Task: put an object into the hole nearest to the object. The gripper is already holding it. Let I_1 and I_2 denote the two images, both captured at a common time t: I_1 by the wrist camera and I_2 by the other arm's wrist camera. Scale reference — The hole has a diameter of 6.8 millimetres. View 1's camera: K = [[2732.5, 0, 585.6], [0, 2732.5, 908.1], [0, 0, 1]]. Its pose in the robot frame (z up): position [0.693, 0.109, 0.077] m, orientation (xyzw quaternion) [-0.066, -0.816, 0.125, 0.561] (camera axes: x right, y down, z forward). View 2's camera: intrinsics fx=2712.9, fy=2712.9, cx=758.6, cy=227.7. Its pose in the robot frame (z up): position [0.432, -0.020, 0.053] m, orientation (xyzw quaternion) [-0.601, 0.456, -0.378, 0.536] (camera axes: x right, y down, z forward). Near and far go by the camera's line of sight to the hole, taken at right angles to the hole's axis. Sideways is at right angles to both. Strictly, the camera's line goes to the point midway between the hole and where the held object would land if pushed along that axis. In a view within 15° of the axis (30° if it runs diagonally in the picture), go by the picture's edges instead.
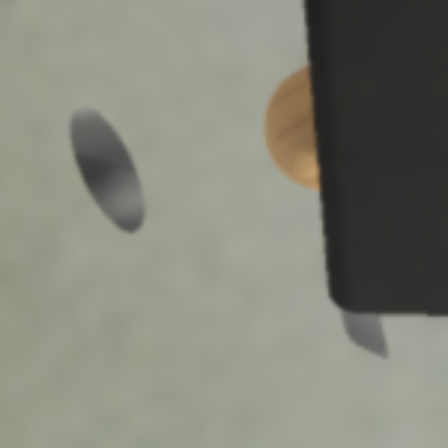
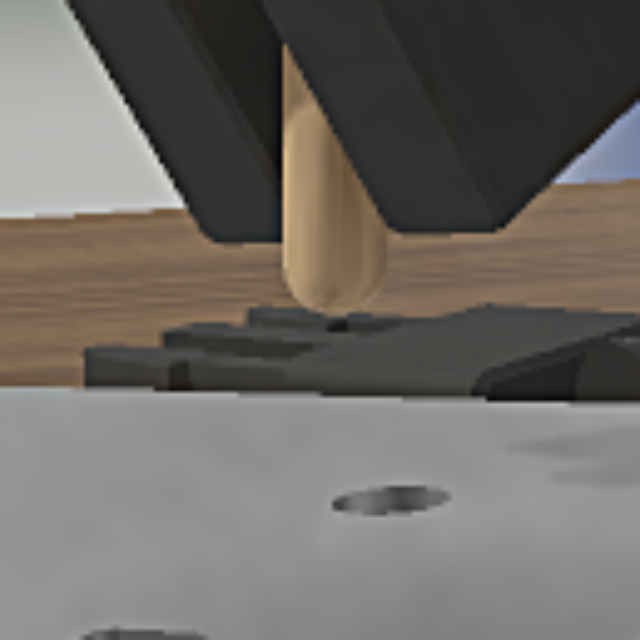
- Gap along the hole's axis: 10.4 mm
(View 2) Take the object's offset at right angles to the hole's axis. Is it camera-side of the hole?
No.
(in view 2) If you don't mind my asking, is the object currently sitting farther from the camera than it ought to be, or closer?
farther
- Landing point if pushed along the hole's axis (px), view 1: [101, 228]
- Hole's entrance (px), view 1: [108, 169]
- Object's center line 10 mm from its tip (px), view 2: [336, 142]
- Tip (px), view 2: [336, 314]
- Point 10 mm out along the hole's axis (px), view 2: [381, 329]
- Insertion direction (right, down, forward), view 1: [-0.90, 0.28, 0.34]
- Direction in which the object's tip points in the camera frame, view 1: [-0.86, 0.30, 0.42]
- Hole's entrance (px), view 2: [391, 500]
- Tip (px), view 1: [276, 153]
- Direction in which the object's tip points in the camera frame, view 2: [-0.01, 1.00, 0.06]
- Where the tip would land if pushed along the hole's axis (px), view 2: [346, 488]
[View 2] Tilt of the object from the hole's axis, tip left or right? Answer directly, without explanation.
Left
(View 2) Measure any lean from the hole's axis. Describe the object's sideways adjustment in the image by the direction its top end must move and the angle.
Left, 3°
